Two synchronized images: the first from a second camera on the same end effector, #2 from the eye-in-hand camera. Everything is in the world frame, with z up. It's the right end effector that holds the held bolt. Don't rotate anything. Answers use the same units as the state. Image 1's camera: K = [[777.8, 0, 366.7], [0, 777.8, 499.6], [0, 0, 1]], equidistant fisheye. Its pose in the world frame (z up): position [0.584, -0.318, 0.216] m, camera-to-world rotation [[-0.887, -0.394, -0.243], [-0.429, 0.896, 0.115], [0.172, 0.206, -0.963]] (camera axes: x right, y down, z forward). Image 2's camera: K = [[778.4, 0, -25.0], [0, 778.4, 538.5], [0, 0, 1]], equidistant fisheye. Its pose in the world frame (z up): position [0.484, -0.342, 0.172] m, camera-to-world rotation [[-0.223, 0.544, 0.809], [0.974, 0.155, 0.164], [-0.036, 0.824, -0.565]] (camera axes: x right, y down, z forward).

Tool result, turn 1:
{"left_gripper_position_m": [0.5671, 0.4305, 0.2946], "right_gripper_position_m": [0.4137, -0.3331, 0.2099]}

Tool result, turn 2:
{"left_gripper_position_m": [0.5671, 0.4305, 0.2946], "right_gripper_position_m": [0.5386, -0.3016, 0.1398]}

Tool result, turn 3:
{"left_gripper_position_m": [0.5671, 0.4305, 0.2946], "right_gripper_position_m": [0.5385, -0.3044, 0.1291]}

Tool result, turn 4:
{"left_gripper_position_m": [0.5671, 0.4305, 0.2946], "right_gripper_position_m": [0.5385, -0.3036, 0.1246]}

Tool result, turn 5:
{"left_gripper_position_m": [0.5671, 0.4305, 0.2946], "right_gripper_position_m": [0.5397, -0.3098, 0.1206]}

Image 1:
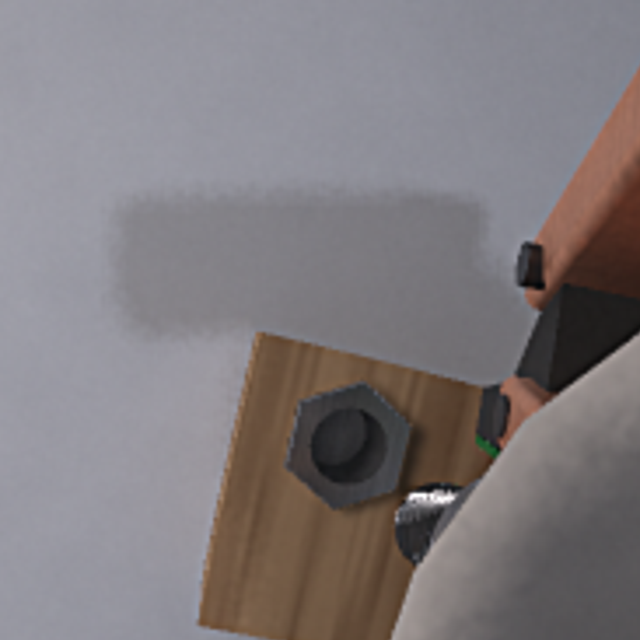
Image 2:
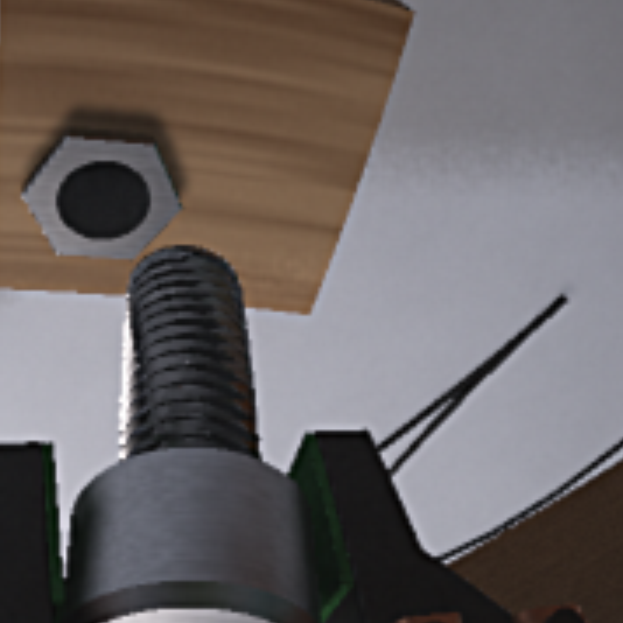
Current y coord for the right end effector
-0.3098 m

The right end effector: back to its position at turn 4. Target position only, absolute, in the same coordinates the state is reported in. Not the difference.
[0.5385, -0.3036, 0.1246]

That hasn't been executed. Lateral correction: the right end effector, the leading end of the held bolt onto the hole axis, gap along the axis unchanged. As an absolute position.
[0.5518, -0.3135, 0.1206]
